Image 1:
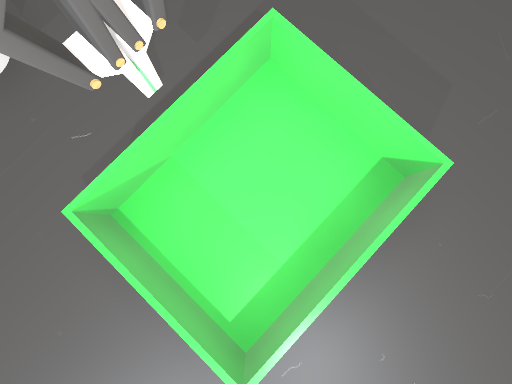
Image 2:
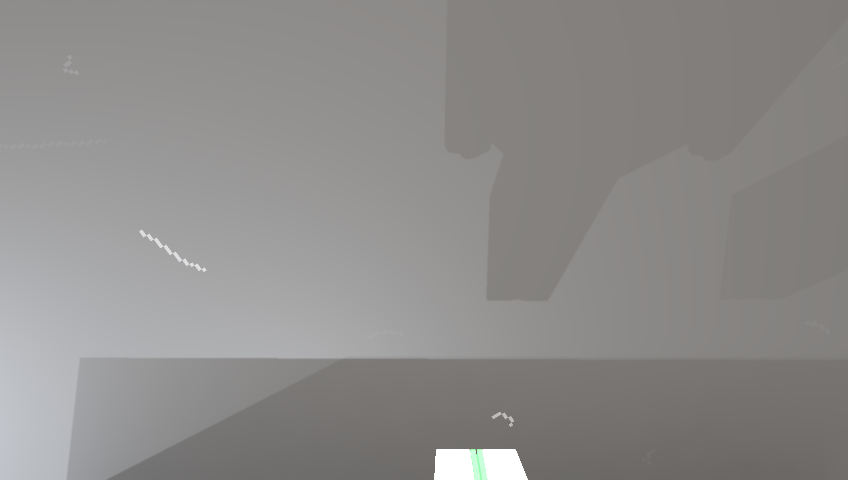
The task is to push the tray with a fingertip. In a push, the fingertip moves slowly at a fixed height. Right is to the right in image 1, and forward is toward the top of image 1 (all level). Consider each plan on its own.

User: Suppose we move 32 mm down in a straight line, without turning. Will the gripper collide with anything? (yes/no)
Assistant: no

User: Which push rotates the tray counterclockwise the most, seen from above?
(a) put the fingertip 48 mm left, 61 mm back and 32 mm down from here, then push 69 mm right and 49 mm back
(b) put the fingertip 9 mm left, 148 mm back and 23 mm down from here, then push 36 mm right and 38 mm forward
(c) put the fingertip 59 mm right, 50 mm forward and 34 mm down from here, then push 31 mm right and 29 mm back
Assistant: (a)

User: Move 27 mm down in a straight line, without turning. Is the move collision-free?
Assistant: Yes.
